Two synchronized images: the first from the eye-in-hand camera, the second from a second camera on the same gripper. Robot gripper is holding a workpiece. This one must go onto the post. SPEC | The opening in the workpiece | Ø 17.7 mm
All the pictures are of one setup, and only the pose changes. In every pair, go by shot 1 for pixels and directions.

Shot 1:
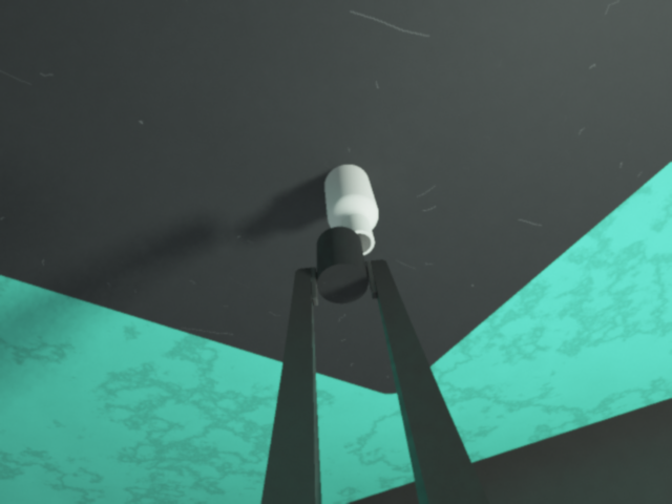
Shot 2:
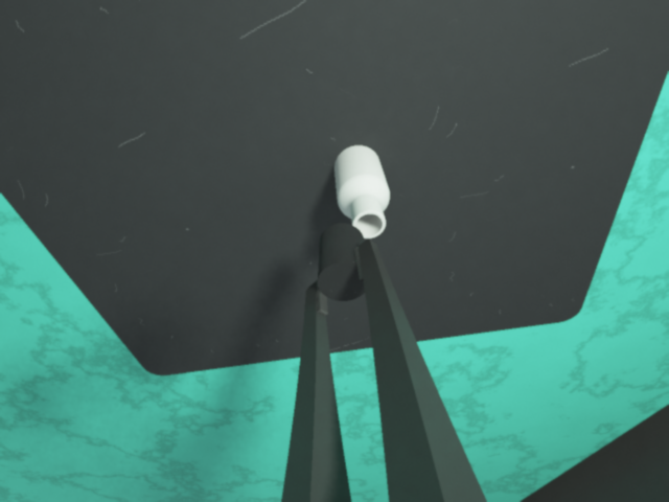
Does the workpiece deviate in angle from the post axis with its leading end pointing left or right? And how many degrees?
Right, 1 degree
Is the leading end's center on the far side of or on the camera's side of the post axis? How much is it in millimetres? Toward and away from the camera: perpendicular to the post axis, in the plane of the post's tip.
Camera's side, 10.5 mm
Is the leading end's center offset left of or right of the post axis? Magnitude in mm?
Left, 9.3 mm
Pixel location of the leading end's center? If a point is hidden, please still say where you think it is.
(339, 245)
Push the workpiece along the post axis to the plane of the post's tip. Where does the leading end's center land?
(337, 230)
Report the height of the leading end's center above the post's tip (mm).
12.7 mm

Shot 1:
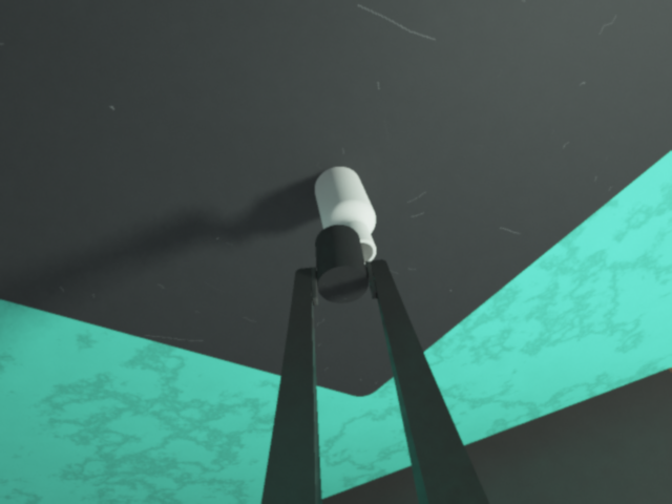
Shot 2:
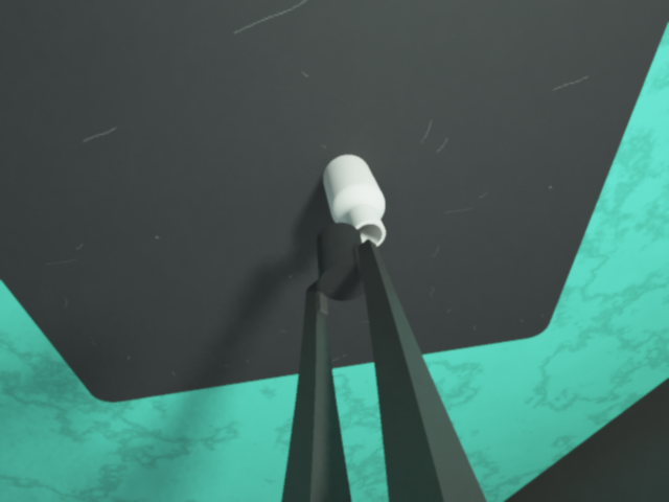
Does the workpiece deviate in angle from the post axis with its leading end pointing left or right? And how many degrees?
Right, 5 degrees
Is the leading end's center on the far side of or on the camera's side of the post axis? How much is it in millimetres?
Camera's side, 11.3 mm
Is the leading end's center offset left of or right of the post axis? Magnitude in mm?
Left, 8.5 mm
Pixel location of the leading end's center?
(337, 242)
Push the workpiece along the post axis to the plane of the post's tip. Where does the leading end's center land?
(337, 241)
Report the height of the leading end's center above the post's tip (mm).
1.0 mm

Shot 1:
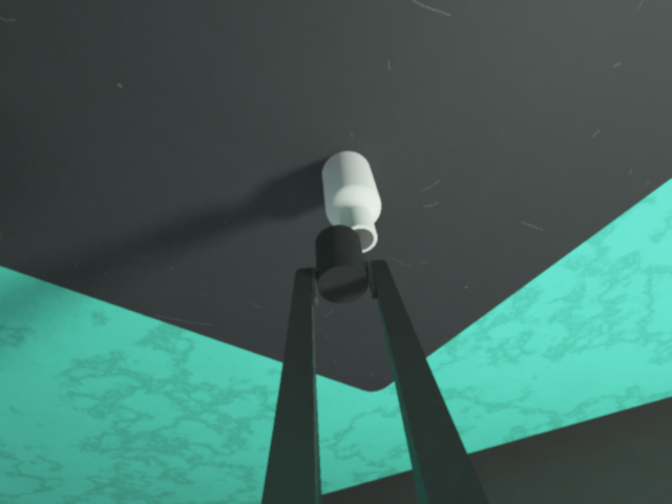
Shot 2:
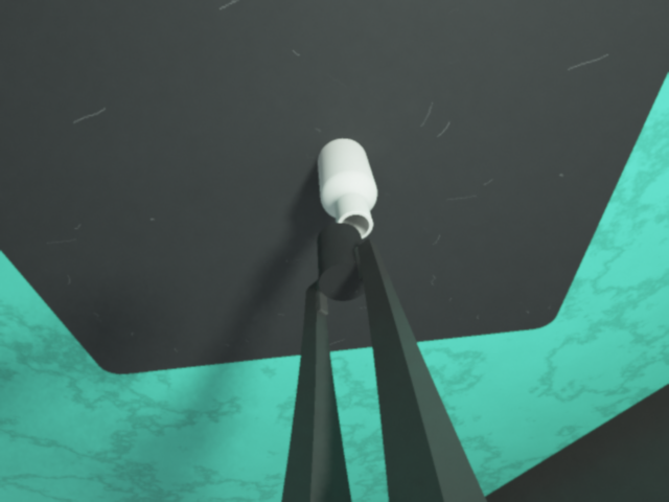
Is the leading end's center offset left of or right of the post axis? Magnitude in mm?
Left, 10.3 mm
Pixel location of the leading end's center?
(337, 243)
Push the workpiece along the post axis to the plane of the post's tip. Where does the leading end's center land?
(337, 242)
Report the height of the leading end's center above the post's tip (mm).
0.3 mm

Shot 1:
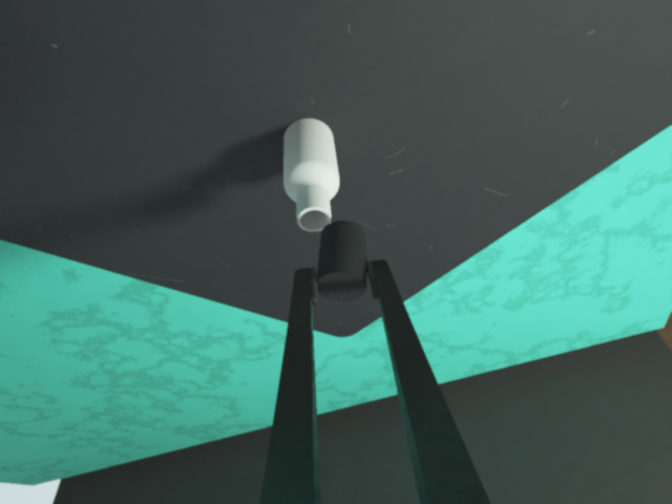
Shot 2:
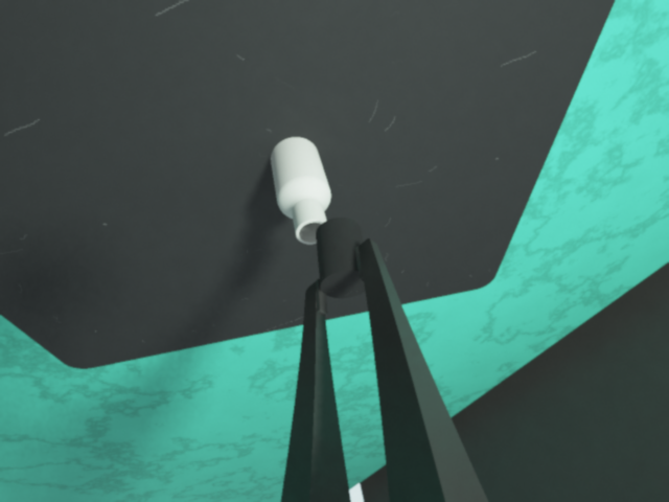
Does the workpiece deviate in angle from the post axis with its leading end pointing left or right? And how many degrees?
Right, 8 degrees
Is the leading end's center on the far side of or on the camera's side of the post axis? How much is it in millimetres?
Far side, 1.9 mm
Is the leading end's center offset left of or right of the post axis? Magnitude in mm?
Right, 12.8 mm
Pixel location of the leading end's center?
(343, 236)
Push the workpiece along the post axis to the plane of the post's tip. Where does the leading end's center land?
(341, 220)
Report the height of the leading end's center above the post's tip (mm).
10.1 mm

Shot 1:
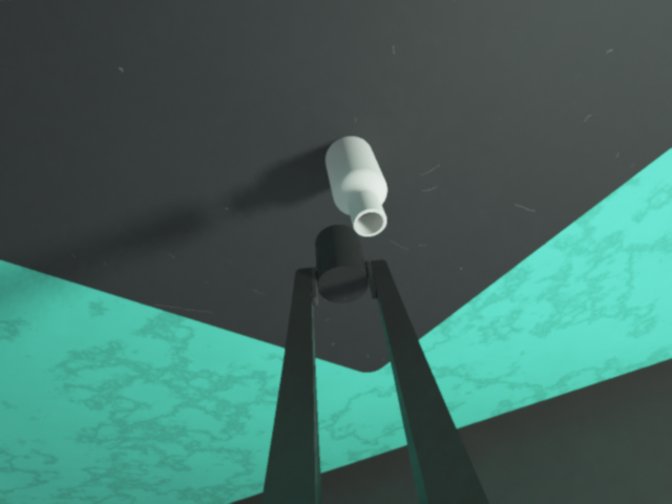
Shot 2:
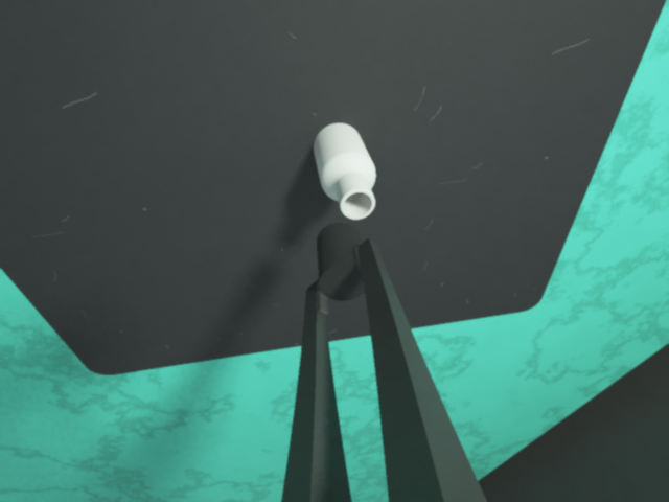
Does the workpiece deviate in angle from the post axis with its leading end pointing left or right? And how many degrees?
Right, 2 degrees
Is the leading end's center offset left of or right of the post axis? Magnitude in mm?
Left, 16.8 mm
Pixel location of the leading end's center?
(337, 242)
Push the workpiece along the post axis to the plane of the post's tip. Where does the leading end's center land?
(335, 232)
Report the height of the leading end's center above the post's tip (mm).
7.5 mm

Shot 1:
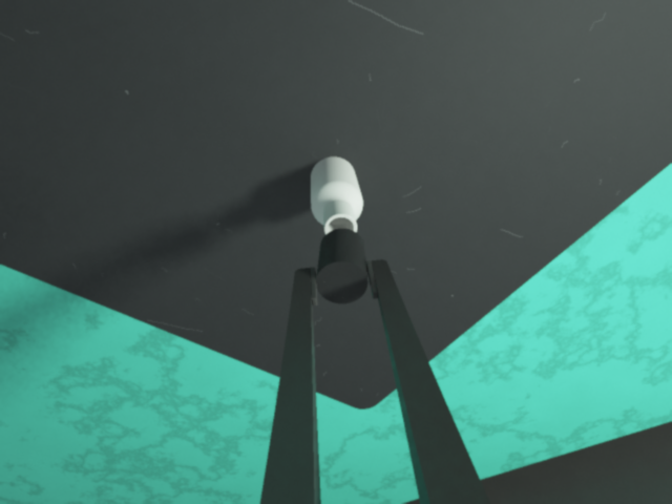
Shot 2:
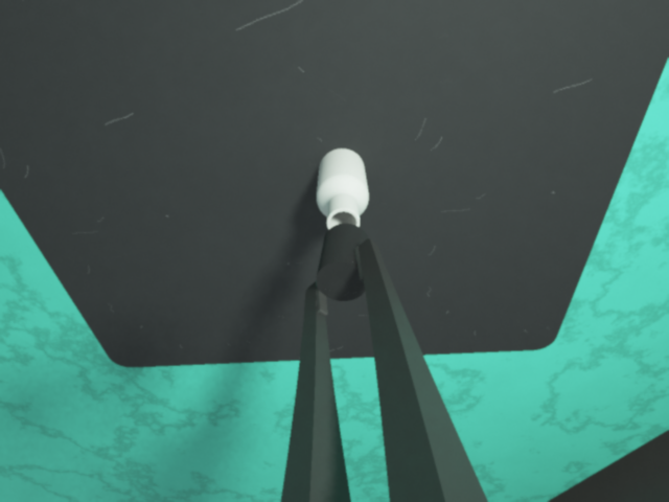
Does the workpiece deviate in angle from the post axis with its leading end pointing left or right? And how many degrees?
Right, 5 degrees
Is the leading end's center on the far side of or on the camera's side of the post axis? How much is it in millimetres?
Far side, 2.1 mm
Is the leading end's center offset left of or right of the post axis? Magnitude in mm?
Left, 0.5 mm
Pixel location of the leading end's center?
(342, 247)
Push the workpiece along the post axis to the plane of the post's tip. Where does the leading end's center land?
(340, 232)
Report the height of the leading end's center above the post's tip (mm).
13.9 mm
